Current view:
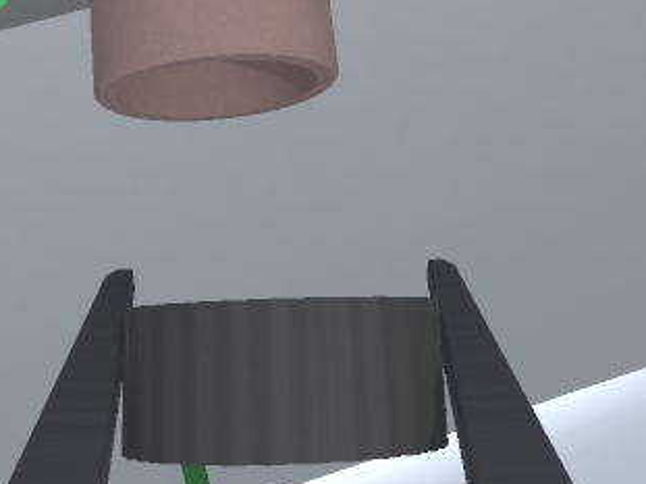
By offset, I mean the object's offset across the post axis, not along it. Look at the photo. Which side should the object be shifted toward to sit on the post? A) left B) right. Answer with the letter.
A
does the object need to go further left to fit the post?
yes
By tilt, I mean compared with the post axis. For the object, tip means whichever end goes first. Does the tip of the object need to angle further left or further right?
Further left
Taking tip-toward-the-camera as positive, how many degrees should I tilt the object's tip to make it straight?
-2.5 degrees
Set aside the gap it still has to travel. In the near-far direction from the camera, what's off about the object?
It's too far from the camera.
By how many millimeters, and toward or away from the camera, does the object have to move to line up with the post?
1.8 mm toward the camera.
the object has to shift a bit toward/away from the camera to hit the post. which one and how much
toward, 1.8 mm
